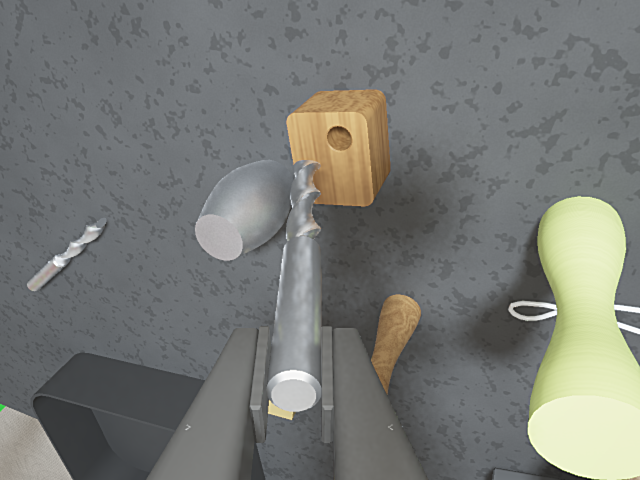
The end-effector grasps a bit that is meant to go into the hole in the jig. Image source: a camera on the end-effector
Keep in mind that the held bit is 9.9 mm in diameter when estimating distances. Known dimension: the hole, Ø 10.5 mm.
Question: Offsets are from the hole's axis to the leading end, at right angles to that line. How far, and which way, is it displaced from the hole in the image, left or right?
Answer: 3 mm left
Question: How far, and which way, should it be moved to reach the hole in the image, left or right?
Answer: 3 mm right
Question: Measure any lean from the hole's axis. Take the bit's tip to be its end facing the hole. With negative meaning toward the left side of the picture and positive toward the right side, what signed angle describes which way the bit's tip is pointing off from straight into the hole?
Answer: -20.5°
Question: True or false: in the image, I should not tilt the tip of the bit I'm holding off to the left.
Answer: True
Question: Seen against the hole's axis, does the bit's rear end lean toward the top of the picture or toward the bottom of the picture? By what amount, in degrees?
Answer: 4.9° up
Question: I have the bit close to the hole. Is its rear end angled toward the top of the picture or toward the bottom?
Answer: Top
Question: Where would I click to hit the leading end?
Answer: (307, 165)
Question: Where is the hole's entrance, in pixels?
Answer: (338, 139)
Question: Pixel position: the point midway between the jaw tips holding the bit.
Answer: (296, 343)
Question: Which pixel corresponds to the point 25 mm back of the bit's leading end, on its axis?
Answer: (305, 193)
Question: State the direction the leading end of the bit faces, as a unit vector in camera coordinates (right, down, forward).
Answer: [0.00, -0.49, 0.87]
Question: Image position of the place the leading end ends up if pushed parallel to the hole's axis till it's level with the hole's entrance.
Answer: (331, 138)
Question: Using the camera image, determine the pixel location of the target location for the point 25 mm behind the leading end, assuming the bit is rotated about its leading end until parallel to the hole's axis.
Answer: (279, 196)
